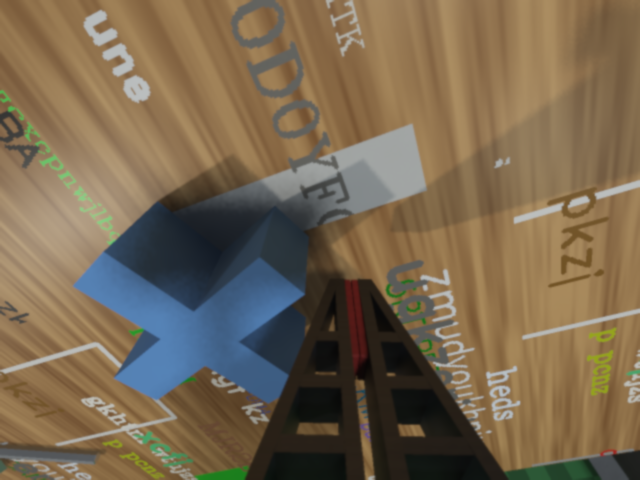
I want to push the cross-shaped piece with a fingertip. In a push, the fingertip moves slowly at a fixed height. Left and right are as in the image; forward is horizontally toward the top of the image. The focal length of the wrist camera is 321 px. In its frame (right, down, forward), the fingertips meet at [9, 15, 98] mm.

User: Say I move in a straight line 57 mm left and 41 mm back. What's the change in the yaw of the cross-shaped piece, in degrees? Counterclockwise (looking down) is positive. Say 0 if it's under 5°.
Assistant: -53
